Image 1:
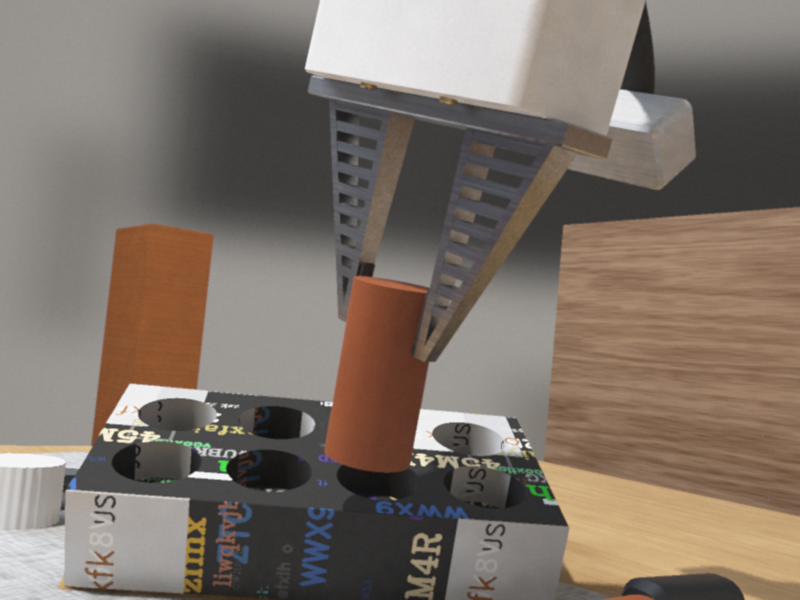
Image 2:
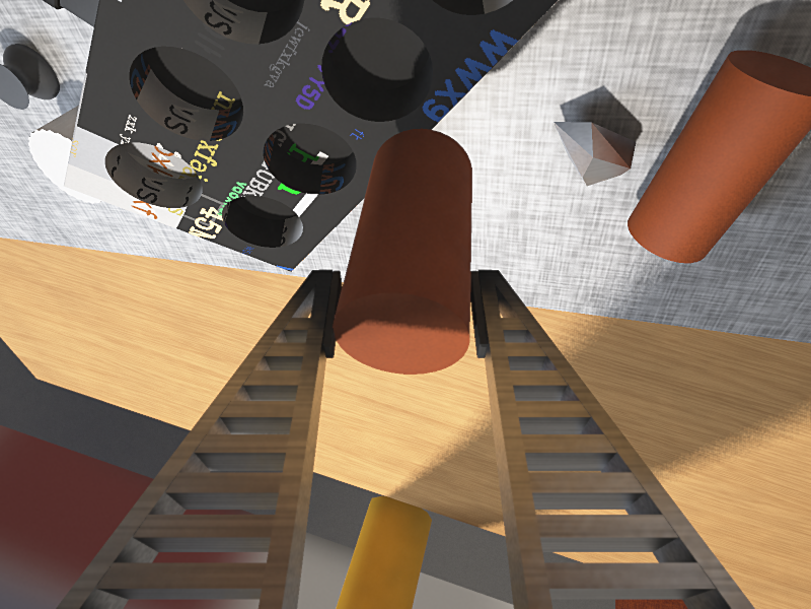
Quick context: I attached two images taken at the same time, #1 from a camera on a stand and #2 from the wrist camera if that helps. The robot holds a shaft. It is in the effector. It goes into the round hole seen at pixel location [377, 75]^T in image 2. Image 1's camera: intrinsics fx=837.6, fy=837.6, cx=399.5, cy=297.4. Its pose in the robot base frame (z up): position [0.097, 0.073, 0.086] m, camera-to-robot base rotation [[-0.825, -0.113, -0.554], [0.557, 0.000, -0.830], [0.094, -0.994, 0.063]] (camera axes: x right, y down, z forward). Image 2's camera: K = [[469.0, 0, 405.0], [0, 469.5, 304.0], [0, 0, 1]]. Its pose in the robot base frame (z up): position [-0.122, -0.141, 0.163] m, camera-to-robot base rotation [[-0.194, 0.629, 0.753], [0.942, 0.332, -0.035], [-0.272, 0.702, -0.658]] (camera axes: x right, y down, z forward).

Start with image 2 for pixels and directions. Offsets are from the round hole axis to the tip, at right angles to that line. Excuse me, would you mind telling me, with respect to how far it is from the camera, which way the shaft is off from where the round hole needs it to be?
Too far from the camera
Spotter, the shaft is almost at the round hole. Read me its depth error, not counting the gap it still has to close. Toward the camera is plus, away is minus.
-17 mm
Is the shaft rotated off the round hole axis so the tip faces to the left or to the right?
right
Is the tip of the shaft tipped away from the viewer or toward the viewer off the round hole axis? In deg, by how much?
away, 8.9°
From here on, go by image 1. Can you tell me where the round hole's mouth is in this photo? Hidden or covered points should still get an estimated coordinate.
[378, 478]
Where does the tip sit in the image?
[367, 456]
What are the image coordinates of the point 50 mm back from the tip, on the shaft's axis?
[394, 302]
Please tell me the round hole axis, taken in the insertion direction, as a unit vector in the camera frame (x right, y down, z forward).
[-0.13, 0.95, 0.28]
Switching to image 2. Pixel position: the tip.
[422, 174]
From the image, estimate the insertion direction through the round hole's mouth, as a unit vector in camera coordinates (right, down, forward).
[0.00, -0.86, 0.51]
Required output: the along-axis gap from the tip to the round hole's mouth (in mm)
18 mm
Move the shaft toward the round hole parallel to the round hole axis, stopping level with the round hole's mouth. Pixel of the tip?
[421, 130]
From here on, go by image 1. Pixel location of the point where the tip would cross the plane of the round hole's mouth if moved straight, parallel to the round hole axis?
[361, 507]
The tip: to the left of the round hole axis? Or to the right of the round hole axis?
left
